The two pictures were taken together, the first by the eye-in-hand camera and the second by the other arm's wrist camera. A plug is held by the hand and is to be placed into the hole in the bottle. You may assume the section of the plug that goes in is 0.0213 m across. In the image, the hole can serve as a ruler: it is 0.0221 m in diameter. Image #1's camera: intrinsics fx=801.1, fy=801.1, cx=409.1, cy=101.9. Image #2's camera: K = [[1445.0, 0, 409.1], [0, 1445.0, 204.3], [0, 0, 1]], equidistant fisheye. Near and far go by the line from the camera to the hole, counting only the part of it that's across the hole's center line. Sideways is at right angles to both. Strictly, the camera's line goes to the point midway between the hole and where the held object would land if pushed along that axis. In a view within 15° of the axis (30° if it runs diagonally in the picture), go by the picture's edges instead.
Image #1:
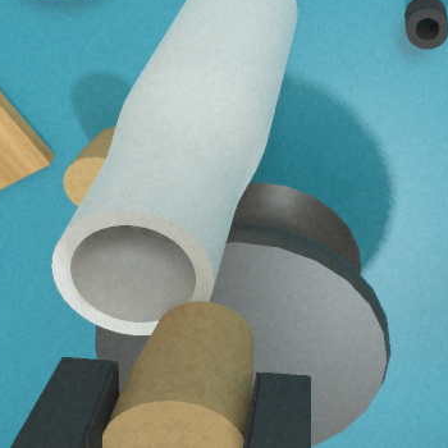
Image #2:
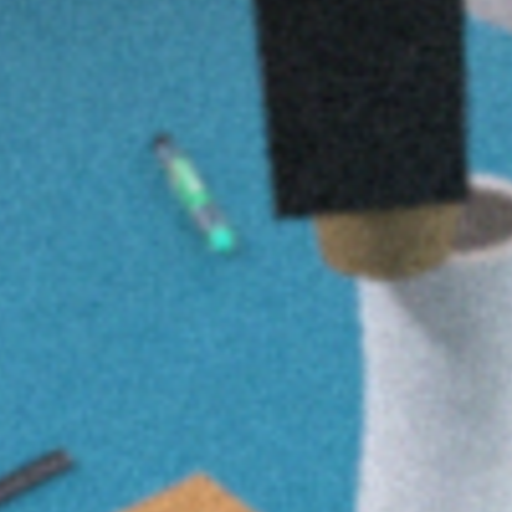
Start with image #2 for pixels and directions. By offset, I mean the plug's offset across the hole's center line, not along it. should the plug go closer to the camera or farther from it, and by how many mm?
farther from the camera, 14.3 mm

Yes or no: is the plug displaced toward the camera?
Yes

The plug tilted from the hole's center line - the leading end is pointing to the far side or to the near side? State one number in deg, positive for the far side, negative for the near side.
+0.4

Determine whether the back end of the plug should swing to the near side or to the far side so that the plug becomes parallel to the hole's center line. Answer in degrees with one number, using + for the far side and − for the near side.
+0.4
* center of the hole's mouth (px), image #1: (133, 275)
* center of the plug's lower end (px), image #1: (204, 338)
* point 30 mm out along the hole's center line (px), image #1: (77, 408)
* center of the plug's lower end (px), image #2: (387, 248)
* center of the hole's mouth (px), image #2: (453, 217)
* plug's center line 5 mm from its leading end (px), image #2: (385, 215)
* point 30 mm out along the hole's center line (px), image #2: (444, 20)
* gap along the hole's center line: 3.1 mm
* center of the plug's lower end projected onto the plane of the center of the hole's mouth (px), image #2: (388, 268)
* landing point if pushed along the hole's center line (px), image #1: (207, 326)

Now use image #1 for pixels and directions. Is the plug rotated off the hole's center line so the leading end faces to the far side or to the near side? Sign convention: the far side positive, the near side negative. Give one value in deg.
-0.1
